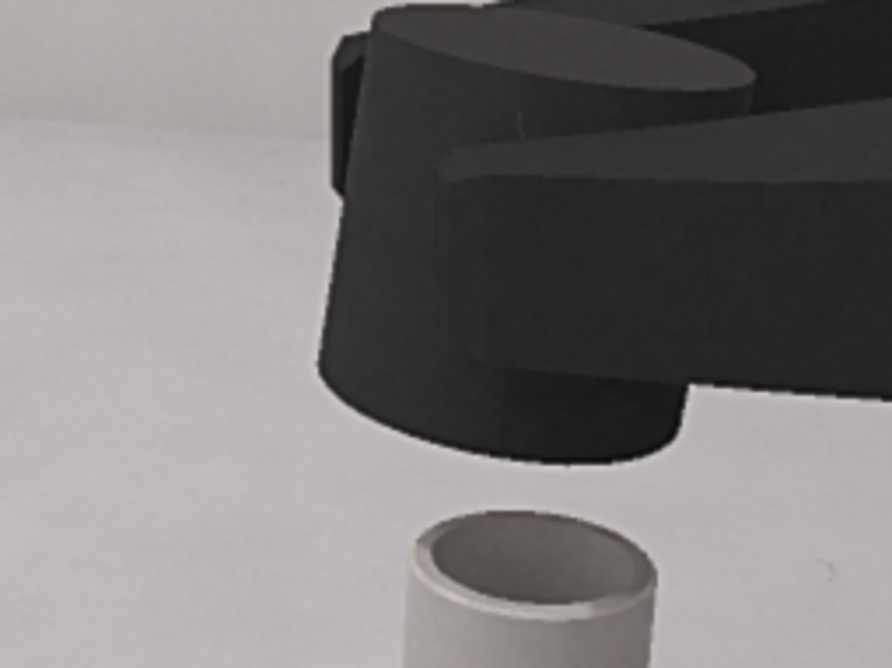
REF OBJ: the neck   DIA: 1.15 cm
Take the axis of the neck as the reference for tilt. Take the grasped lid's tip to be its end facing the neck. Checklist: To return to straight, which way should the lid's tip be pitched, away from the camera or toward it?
The tip should be pitched 3° away from the camera.
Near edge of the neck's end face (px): (529, 614)
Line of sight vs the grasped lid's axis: 72°
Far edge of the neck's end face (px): (534, 509)
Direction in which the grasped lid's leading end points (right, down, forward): [-0.12, 0.95, 0.30]

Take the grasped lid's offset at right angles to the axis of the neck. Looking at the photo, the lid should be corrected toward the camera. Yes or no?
Yes
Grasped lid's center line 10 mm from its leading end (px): (532, 197)
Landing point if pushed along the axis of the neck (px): (487, 524)

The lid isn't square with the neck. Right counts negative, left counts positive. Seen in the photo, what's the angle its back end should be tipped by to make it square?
6°
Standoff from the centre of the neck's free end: 0.7 cm
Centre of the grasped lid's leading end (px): (495, 397)
